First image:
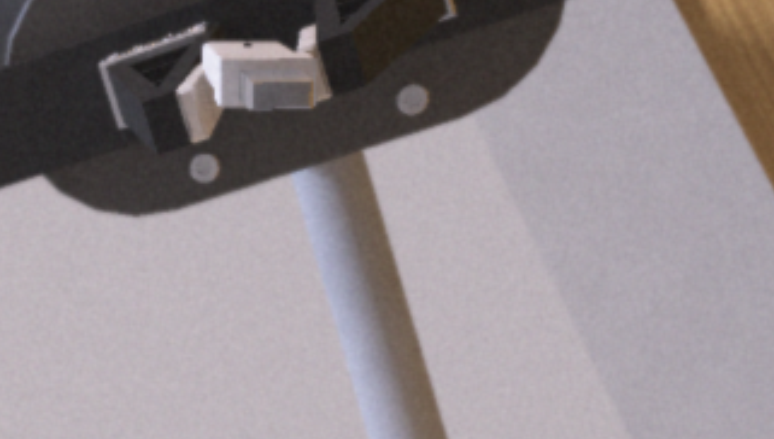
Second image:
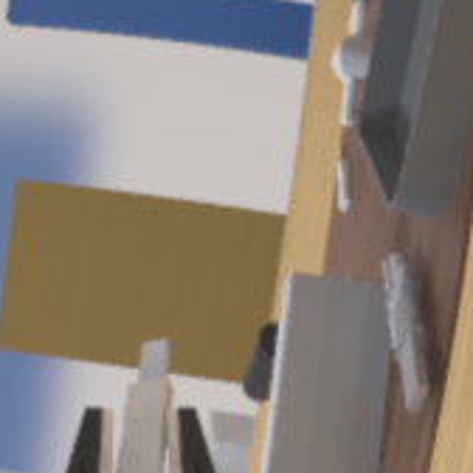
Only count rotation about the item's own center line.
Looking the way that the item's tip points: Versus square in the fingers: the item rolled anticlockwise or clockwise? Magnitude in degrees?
Anticlockwise, 19°
